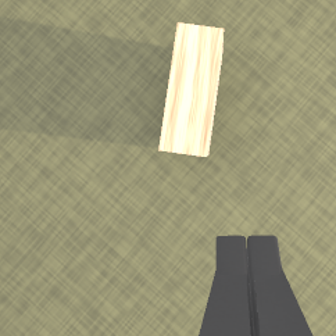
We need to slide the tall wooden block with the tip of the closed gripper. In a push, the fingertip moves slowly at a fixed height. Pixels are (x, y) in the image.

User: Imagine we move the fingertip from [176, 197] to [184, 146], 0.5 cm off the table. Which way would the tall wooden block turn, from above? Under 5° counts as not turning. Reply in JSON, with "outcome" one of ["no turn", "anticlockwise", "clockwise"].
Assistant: {"outcome": "no turn"}
